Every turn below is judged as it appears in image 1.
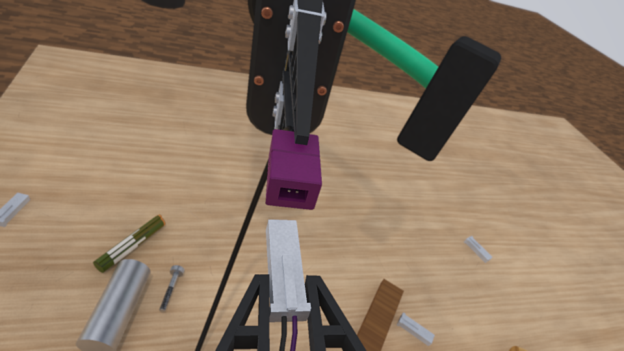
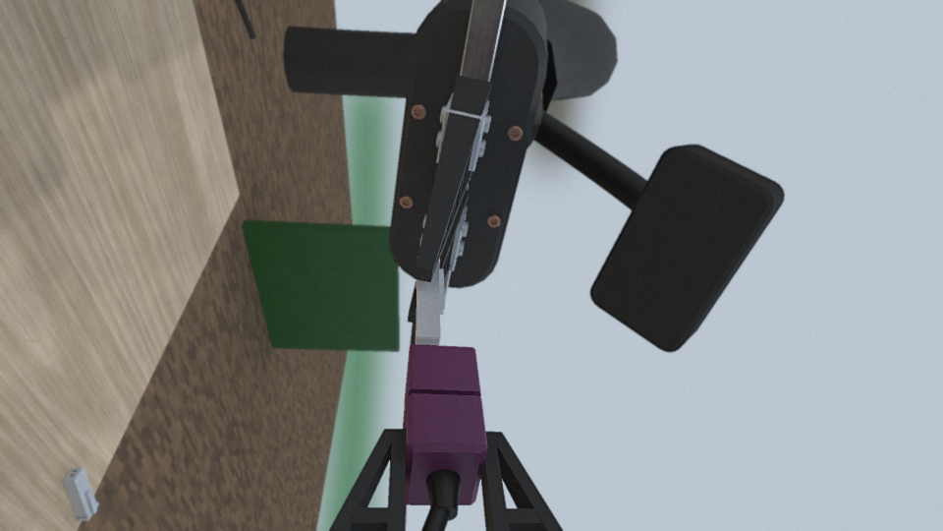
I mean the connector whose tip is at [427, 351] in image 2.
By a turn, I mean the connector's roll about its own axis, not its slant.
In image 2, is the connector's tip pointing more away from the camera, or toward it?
Toward

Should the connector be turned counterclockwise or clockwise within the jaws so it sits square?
Counterclockwise
